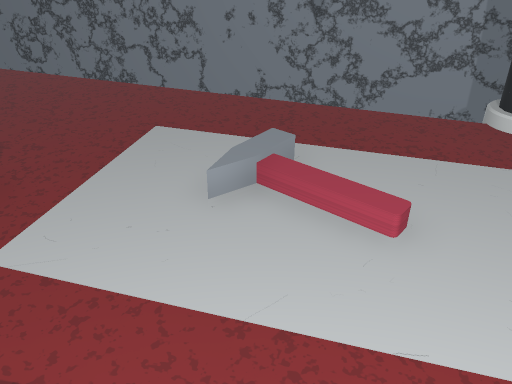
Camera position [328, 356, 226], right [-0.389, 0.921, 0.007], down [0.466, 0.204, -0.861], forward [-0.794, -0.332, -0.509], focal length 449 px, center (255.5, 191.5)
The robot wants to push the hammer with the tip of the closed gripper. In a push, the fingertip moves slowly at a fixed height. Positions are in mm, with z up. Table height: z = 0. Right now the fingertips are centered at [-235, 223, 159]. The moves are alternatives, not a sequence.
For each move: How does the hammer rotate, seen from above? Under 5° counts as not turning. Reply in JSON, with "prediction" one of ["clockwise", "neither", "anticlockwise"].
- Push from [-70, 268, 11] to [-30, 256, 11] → {"prediction": "clockwise"}
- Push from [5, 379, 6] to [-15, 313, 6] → {"prediction": "neither"}
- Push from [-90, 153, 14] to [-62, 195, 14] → {"prediction": "neither"}
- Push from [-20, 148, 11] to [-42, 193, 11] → {"prediction": "anticlockwise"}
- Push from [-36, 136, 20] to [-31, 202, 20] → {"prediction": "anticlockwise"}
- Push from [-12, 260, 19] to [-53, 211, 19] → {"prediction": "anticlockwise"}
